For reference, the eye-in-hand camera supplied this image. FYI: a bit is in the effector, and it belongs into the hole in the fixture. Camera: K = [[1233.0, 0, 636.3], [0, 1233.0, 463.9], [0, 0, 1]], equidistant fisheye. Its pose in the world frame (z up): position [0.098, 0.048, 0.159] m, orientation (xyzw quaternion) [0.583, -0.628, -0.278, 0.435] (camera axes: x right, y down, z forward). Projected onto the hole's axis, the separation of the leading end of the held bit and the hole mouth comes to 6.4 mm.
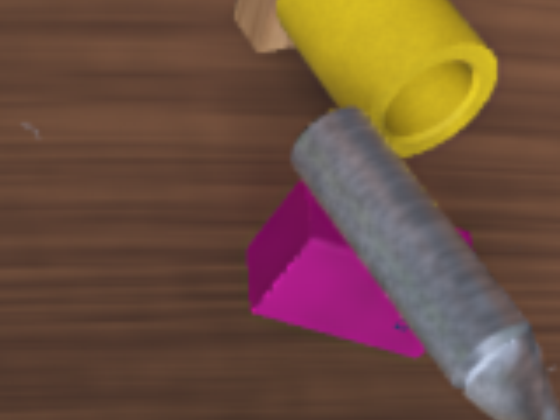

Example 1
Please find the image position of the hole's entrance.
(431, 102)
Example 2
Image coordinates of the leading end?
(325, 134)
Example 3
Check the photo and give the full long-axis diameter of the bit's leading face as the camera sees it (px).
72 px
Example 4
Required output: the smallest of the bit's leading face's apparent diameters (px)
37 px
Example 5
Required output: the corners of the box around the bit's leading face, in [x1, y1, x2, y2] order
[294, 108, 356, 160]
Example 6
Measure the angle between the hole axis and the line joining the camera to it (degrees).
58 degrees
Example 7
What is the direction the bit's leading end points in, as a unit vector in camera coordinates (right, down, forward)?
[-0.60, -0.78, 0.19]
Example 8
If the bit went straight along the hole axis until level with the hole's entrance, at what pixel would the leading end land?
(302, 101)
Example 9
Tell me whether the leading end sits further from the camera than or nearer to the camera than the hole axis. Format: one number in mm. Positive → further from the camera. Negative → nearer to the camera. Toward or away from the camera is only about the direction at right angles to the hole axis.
-19.3
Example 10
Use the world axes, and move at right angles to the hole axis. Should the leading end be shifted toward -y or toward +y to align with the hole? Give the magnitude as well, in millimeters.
-y, 17.1 mm
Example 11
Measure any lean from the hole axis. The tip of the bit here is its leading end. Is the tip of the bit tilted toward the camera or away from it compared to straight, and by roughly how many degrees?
Toward the camera, 2°
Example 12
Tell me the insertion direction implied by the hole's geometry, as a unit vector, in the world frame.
[0.16, 0.40, -0.90]
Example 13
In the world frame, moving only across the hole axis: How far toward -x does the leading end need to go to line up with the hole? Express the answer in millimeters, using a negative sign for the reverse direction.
13.3
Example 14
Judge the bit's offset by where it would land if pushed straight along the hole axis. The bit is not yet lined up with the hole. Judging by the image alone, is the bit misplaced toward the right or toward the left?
Toward the left
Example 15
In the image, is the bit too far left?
Yes
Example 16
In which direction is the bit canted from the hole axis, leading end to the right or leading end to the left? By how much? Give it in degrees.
left, 1 degree
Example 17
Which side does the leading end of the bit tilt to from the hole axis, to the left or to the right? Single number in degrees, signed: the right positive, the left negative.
-1
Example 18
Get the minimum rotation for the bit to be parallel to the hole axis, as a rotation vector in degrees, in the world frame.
[-2, 1, 0]
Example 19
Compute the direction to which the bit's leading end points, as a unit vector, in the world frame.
[0.18, 0.43, -0.88]
